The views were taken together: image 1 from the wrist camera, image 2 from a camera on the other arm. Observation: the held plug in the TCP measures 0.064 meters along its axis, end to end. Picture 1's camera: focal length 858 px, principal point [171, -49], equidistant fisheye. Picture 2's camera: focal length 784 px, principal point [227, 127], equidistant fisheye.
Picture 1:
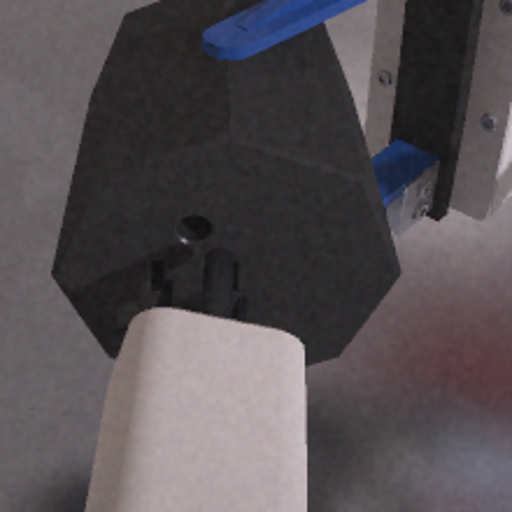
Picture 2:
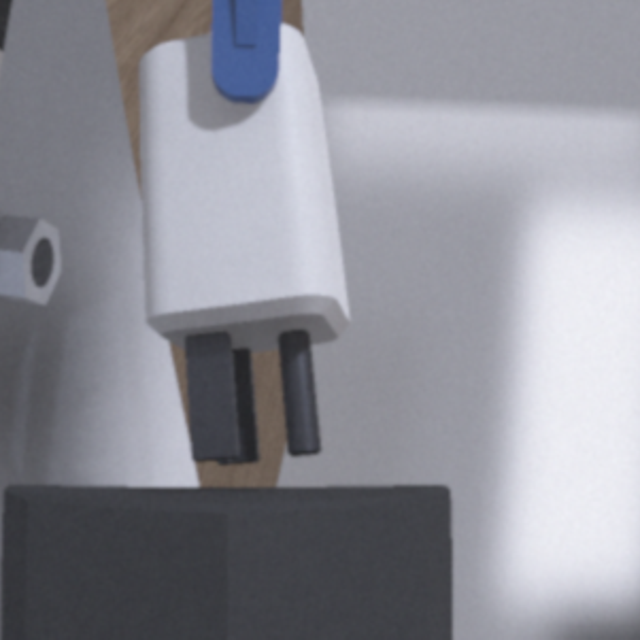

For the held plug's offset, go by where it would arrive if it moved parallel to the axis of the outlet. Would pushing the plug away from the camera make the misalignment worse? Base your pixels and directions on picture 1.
Yes

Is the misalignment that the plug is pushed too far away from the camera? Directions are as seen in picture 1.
Yes
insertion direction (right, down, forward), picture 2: [0.00, 0.91, -0.42]
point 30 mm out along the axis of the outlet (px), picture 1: [190, 392]

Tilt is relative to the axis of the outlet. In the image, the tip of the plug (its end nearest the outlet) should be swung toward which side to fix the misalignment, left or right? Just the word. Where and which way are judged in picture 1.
left

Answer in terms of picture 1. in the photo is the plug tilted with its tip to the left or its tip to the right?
right
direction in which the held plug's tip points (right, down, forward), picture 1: [0.09, -0.43, 0.90]
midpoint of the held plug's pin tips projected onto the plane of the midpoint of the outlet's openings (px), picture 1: [210, 260]
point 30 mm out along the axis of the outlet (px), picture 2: [267, 290]
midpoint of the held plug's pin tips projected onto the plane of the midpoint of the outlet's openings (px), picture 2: [263, 492]
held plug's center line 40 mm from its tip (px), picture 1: [192, 488]

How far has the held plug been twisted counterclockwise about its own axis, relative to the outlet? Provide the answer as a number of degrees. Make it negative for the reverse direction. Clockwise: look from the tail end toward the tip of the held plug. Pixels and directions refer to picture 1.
-15

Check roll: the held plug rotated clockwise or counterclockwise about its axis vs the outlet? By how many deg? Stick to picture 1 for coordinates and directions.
clockwise, 15 deg
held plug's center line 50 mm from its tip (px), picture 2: [237, 140]
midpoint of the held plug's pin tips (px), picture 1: [210, 279]
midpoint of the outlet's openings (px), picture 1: [193, 256]
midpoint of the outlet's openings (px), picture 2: [269, 491]

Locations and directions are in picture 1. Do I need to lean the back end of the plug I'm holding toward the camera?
Yes.
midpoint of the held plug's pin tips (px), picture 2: [263, 459]

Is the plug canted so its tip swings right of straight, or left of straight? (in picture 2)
Right

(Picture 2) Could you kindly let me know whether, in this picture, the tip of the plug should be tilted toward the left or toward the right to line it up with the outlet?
The tip should be tilted toward the left.

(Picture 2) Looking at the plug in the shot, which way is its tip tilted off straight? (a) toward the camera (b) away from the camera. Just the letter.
a

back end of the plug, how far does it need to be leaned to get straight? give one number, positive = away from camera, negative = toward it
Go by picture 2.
-3°
